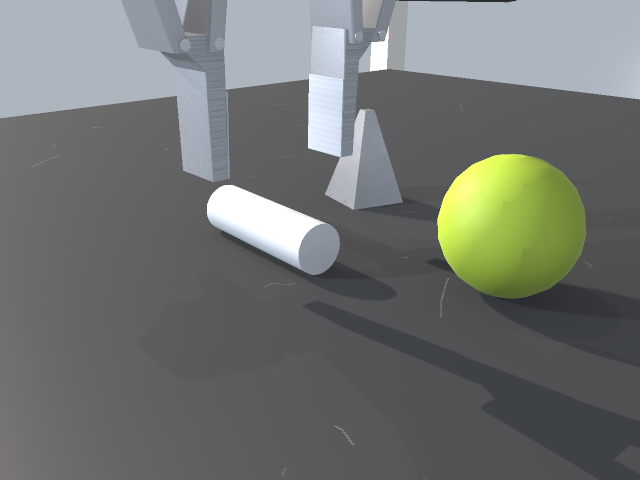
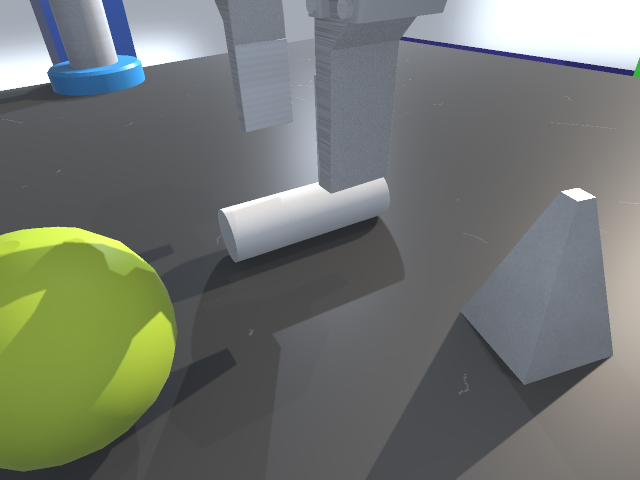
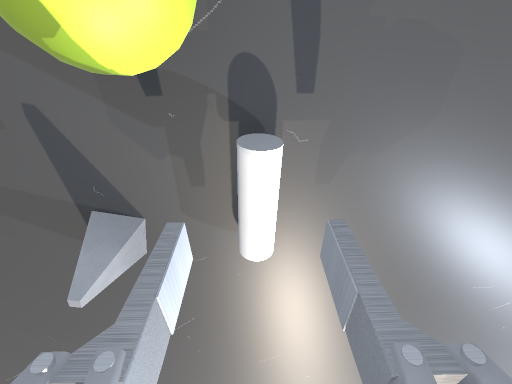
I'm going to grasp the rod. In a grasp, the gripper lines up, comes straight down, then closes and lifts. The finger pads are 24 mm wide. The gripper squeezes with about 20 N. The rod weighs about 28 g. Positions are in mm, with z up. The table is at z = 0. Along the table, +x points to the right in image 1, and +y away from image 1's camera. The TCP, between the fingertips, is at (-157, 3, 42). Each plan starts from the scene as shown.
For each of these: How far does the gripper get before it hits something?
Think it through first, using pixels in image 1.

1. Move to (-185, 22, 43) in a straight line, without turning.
Path of the gripper's tip: (272, 162) to (217, 150)
Height above the table: 42 mm to 43 mm
Nothing is in the way.
Answer: All the way

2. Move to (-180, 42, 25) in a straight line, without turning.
Path of the gripper's tip: (272, 162) to (233, 175)
Height above the table: 42 mm to 25 mm
Nothing is in the way.
Answer: All the way

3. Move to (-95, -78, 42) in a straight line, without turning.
Path of the gripper's tip: (272, 162) to (436, 222)
Height above the table: 42 mm to 42 mm
After 64 mm, a finger hits the ball at (451, 185).
Answer: About 64 mm

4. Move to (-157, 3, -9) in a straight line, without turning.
Path of the gripper's tip: (272, 162) to (272, 267)
Height above the table: 42 mm to -9 mm
After 43 mm, a finger hits the table at (231, 273).
Answer: About 43 mm

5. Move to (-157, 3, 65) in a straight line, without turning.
Path of the gripper's tip: (272, 162) to (272, 113)
Height above the table: 42 mm to 65 mm
Nothing is in the way.
Answer: All the way
